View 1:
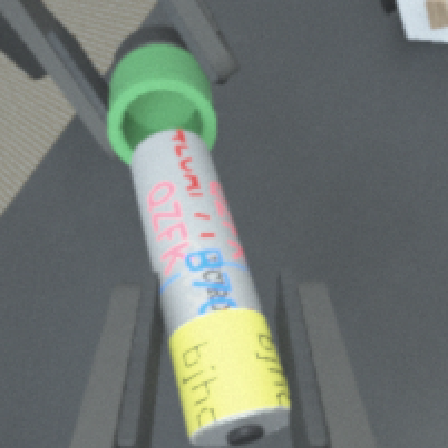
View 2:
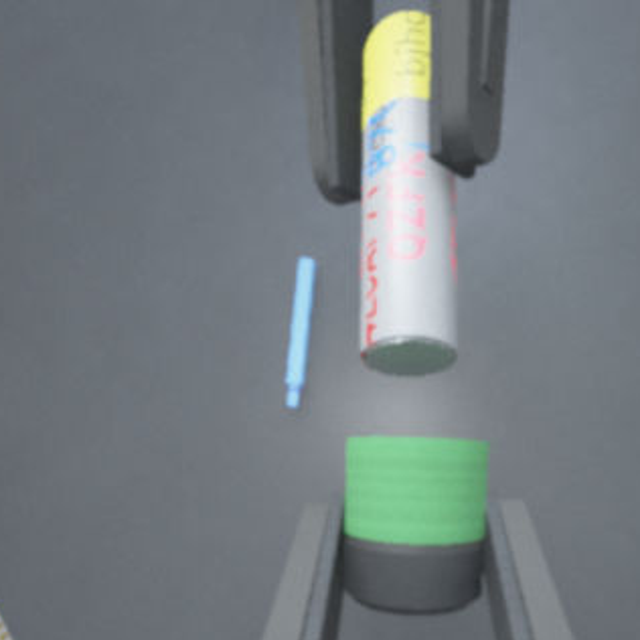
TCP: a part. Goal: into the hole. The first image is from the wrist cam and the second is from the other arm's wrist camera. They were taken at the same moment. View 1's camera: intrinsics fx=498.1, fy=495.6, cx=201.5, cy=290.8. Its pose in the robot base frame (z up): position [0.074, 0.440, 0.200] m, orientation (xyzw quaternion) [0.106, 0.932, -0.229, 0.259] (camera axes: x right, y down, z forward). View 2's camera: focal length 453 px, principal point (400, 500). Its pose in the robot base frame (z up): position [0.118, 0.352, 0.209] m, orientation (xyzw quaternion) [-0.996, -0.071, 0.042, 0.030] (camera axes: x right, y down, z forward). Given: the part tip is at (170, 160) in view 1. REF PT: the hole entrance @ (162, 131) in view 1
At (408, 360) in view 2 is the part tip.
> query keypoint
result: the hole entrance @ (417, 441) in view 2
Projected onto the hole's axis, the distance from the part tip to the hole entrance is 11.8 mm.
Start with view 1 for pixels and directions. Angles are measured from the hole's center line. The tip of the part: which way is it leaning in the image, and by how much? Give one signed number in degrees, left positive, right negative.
8°
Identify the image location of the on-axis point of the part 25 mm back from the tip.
(200, 273)
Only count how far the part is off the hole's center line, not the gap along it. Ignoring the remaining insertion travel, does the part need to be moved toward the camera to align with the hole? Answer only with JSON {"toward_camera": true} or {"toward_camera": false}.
{"toward_camera": false}
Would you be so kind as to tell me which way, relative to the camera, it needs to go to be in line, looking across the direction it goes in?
Away from the camera
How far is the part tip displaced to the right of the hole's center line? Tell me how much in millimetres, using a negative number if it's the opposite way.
1
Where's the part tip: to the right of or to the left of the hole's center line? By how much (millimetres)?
1 mm right
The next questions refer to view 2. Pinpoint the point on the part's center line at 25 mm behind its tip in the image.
(408, 205)
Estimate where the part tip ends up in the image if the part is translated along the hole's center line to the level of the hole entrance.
(405, 440)
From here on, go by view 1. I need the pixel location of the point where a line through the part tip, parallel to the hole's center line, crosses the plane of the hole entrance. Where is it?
(167, 123)
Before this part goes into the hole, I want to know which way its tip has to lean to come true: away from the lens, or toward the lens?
Away from the lens
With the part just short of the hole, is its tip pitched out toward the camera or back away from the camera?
Out toward the camera
